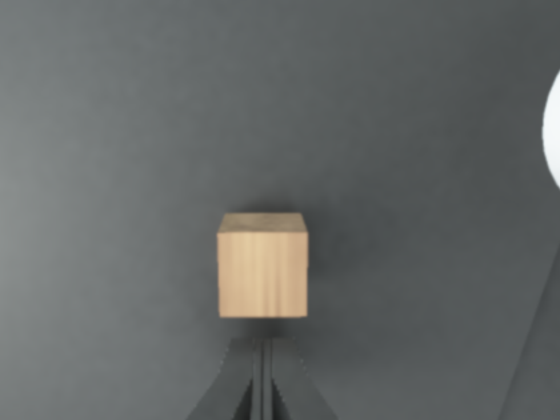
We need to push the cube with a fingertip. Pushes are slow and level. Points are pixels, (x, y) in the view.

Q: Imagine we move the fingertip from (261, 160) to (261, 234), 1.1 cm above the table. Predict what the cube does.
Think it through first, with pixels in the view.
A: In the view, it goes mostly down.
The center of mass is at (263, 261).
The push's line passes through the center of mass.
Pushing down, through the center of mass, slides it with almost no turn.
Answer: It slides along with almost no turn.
